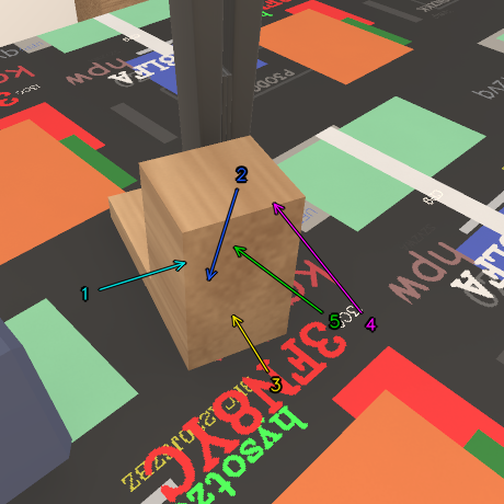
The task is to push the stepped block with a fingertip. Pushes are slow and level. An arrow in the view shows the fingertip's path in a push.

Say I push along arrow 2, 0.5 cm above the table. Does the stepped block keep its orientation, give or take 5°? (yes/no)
no
